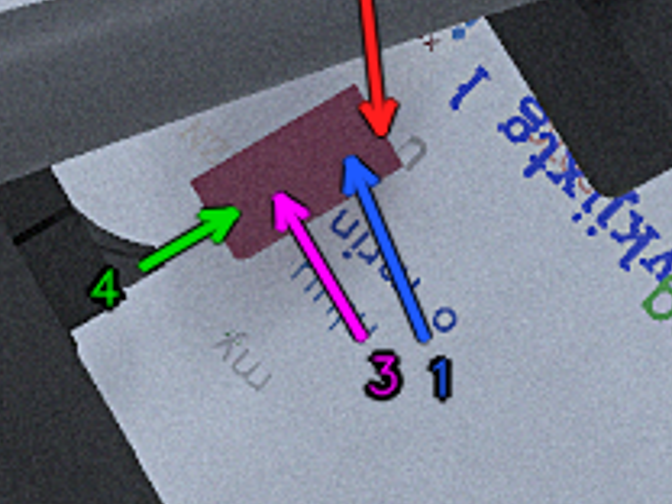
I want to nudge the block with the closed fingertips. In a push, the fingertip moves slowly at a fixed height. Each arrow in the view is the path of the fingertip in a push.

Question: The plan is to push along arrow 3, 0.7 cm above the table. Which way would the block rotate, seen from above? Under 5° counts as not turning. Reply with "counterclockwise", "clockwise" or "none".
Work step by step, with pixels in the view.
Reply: The push goes from (361, 336) to (279, 198).
In the view, it goes mostly up.
The center of mass is at (300, 173).
The push's line passes left of the center of mass.
Pushing up, left of the center of mass, turns it clockwise.
Answer: clockwise
